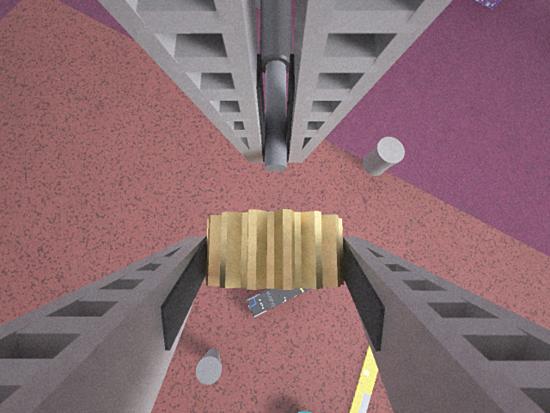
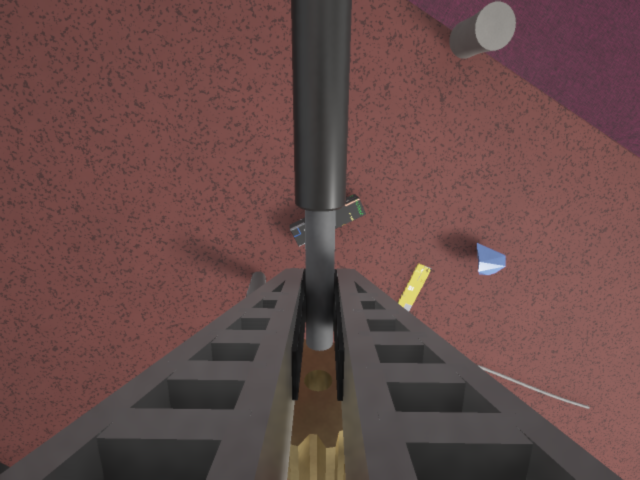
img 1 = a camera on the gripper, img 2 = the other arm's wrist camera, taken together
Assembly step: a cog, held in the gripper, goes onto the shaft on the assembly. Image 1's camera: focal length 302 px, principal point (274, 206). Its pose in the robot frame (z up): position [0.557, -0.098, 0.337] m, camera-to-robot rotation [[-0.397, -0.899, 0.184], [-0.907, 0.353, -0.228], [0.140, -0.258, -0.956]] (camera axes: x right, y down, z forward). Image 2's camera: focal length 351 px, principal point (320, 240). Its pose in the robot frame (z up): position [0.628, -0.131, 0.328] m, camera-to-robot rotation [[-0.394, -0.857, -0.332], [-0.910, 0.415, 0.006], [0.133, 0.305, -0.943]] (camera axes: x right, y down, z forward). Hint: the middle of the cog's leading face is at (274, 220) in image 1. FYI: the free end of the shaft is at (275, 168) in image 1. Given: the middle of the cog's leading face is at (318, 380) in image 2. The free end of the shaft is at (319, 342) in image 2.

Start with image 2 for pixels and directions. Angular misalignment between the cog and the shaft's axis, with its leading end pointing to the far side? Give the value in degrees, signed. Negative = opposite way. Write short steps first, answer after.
Leading end at (318, 380)
10 mm back along its center line: (318, 409)
If it were straight, that would be at (318, 411)
The difference has a component of 1.4 px to the far side
At about 3.08 px/mm, that's 1.4 / 3.08 = 0.5 mm
Its rear end leans asin(0.5 / 10) = 3° that way, so its leading end points to the near side
Answer: -3
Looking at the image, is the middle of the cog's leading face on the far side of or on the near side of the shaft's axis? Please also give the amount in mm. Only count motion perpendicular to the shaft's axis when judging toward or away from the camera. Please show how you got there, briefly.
Image 2: leading end at (318, 380), shaft at (319, 342)
Image 1: leading end at (274, 220), shaft at (275, 168)
Let g be the gap along the axis, d the offset away from image 2's camera, and s the offset to the right in image 2
s ≈ -0.2 mm
In image 2 it looks 9.1 mm out along the axis: 0.81 g - 0.59 d = 9.1
In image 1 it looks 14.3 mm out along the axis: 0.94 g + 0.34 d = 14.3
Solving: g = 13.9 mm, d = 3.6 mm
Answer: far side, 3.6 mm
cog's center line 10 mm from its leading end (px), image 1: (274, 256)
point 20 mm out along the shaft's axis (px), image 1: (275, 240)
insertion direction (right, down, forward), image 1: [0.00, -0.98, 0.22]
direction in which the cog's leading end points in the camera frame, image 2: [0.01, -0.92, -0.39]
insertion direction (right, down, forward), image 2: [0.01, -0.94, -0.34]
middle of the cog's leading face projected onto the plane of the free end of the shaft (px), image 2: (318, 332)
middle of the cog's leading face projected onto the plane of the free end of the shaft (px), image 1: (274, 172)
